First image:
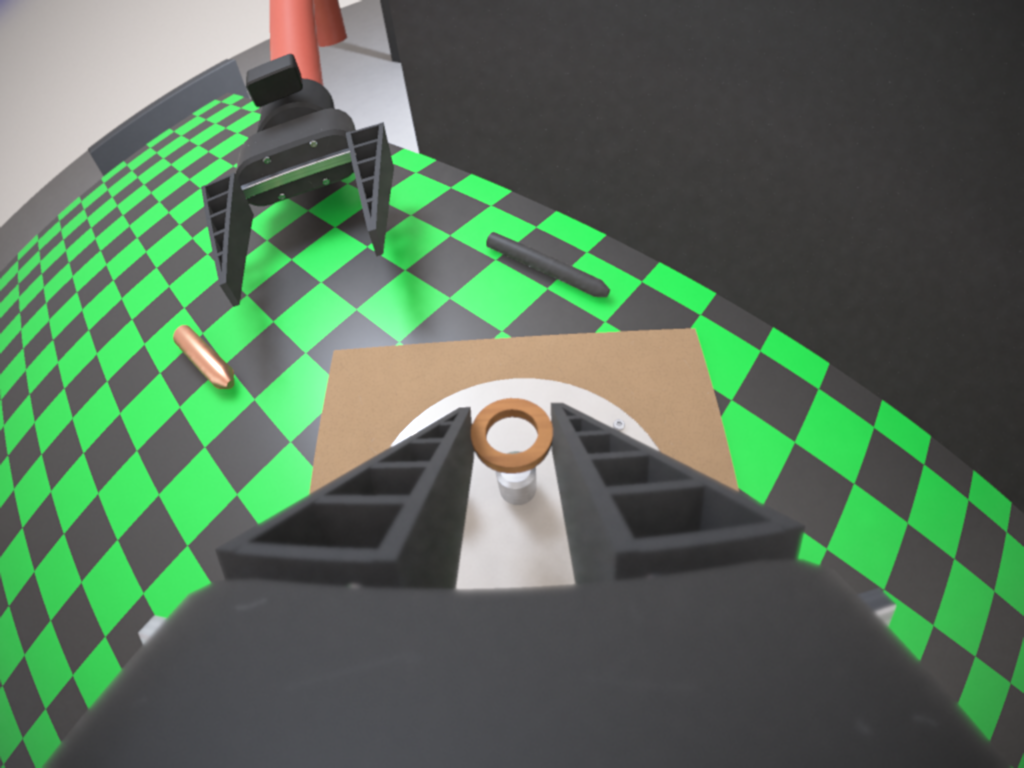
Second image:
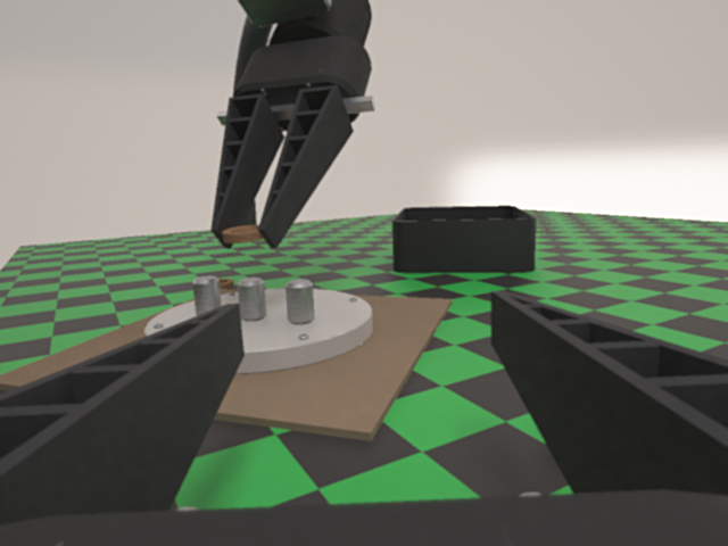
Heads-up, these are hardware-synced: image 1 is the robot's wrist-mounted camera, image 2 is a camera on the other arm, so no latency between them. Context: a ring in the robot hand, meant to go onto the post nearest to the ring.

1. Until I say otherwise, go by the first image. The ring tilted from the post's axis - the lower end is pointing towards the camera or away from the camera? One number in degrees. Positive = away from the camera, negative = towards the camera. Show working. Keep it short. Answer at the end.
Lower end at (512, 439)
10 mm back along its center line: (511, 422)
If it were straight, that would be at (510, 425)
The difference has a component of 2.5 px away from the camera
At about 2.81 px/mm, that's 2.5 / 2.81 = 0.9 mm
Its top leans asin(0.9 / 10) = 5° that way, so its lower end points towards the camera
So: -5
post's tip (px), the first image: (515, 467)
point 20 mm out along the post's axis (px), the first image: (512, 445)
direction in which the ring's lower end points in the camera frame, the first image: [0.04, 0.61, 0.79]
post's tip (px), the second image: (250, 279)
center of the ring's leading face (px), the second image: (247, 238)
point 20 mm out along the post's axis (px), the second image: (247, 246)
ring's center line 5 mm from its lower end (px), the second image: (245, 229)
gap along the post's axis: 24.7 mm
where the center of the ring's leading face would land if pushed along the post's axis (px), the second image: (250, 279)
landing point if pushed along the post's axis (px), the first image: (515, 467)
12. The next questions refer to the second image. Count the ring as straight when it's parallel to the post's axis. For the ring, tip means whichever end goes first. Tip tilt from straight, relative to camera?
4° away from the camera.
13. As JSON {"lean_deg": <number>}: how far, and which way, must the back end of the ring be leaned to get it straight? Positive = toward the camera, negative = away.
{"lean_deg": -4}
